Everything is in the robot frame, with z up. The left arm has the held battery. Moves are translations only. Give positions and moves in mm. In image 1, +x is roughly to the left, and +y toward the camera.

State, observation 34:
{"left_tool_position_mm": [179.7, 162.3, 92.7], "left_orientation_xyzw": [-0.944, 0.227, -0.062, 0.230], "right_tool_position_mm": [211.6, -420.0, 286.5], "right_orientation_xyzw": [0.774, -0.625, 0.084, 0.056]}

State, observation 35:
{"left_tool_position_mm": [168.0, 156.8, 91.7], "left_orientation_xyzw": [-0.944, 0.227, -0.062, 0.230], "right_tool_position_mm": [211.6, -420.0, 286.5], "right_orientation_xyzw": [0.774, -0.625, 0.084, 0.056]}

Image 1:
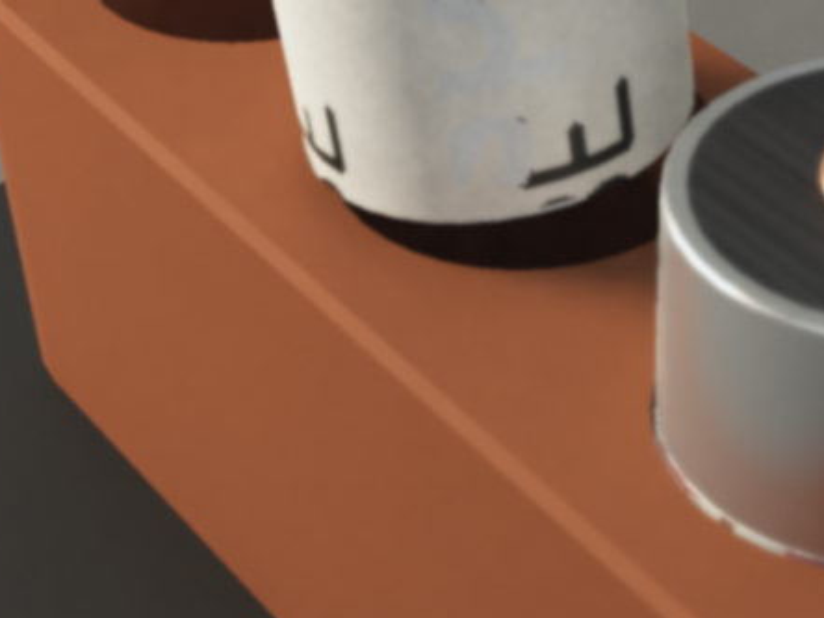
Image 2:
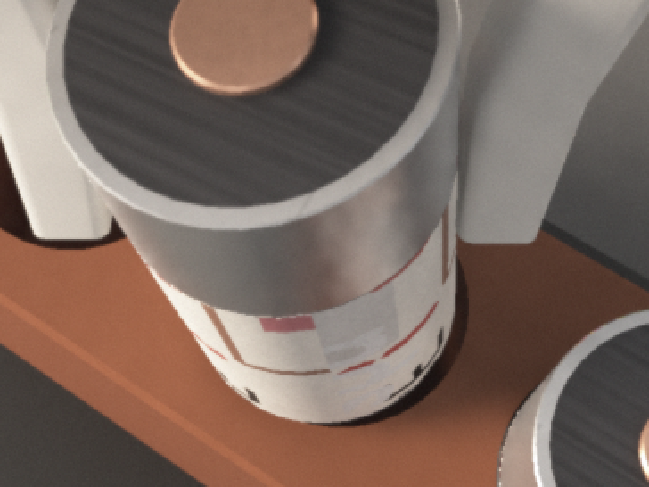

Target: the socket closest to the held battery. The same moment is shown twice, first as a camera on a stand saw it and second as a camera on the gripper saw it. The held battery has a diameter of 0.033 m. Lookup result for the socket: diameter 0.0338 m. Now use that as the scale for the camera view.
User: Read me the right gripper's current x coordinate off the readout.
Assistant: 211.6 mm

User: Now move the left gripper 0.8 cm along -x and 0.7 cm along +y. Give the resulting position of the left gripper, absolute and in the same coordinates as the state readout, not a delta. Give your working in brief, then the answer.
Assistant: Now at [168.0, 156.8, 91.7]
Move by [-8.0, 7.0, 0.0]
x: 168.0 - 8.0 = 160.0
y: 156.8 + 7.0 = 163.8
z: 91.7 + 0.0 = 91.7
So: [160.0, 163.8, 91.7]

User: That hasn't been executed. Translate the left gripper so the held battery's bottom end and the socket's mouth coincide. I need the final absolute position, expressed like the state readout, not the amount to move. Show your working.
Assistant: Now at [168.0, 156.8, 91.7]
Move by [-2.2, 0.3, -3.4]
x: 168.0 - 2.2 = 165.8
y: 156.8 + 0.3 = 157.1
z: 91.7 - 3.4 = 88.3
So: [165.8, 157.1, 88.3]
